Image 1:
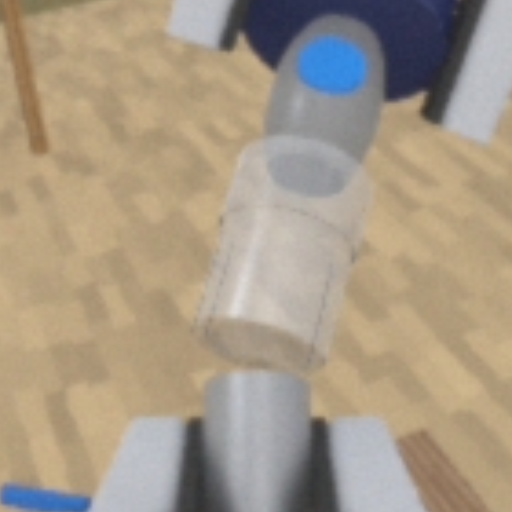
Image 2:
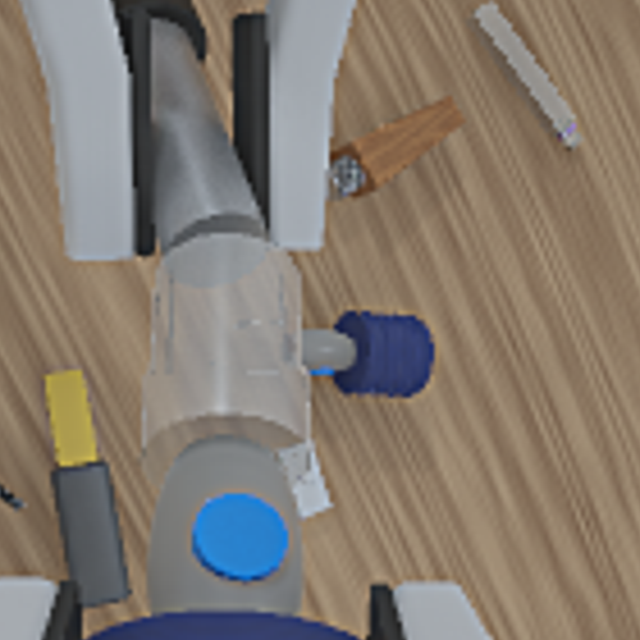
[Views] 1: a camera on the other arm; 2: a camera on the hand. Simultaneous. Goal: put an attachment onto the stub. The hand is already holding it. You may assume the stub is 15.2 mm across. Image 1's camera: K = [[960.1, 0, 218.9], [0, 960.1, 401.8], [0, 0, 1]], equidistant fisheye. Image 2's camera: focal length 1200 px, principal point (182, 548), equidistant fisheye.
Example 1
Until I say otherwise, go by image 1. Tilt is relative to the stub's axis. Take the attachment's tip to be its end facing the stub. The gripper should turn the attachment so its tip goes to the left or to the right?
So the tip goes to the right.

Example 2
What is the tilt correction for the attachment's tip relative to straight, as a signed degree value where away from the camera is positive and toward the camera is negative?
+3.0°
